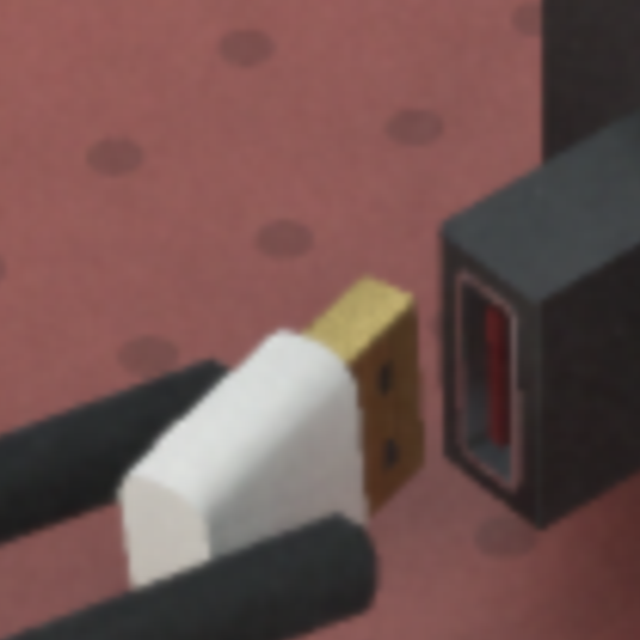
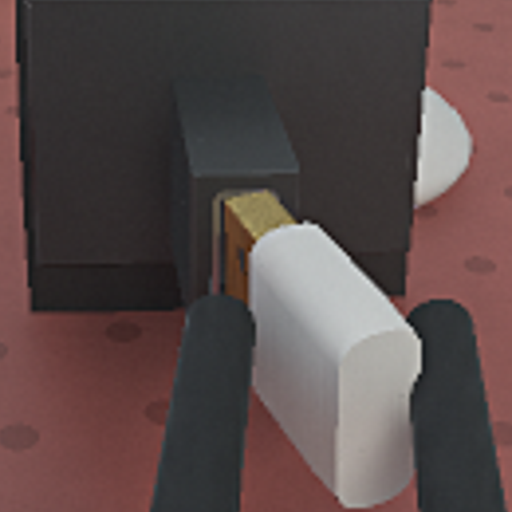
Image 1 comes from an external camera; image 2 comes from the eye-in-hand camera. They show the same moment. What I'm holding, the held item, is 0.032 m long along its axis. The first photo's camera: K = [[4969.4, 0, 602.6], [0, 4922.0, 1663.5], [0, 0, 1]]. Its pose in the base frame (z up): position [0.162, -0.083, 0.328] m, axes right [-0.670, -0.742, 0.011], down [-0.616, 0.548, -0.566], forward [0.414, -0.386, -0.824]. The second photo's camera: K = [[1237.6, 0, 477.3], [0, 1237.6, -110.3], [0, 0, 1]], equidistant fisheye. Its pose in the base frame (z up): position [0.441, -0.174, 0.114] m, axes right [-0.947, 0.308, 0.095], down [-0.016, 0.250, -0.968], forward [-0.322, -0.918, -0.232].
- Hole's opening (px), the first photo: [487, 382]
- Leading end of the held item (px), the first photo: [395, 371]
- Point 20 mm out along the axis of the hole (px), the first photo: [314, 484]
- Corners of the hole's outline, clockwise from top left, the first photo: [462, 276], [511, 313], [512, 484], [464, 448]
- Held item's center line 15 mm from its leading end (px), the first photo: [293, 468]
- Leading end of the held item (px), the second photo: [248, 263]
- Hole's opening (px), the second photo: [244, 264]
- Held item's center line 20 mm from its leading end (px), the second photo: [322, 356]
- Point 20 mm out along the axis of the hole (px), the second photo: [270, 356]
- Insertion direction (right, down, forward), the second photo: [-0.31, -0.25, 0.92]
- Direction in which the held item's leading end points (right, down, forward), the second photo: [-0.53, -0.25, 0.81]
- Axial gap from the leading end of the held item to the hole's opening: 10 mm
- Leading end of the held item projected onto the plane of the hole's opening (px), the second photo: [236, 223]
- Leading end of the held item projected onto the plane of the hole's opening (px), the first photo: [479, 322]
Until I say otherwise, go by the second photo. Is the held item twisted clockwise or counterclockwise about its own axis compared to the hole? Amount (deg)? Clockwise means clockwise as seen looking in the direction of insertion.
2° counterclockwise
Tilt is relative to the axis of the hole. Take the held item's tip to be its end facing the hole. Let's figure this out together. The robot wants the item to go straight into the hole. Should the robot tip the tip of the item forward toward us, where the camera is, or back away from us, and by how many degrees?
Back away from us, 3 degrees.
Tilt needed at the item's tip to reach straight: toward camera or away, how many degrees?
Away, 3°
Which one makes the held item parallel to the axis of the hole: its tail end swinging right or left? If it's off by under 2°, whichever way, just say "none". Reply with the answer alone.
Left
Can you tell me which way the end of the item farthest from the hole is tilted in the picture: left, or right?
Right
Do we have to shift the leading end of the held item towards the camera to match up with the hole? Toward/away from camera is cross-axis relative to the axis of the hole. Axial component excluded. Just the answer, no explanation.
No
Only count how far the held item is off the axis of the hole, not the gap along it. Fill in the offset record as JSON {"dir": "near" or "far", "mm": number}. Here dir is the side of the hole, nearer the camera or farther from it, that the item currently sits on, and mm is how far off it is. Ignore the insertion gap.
{"dir": "near", "mm": 6}
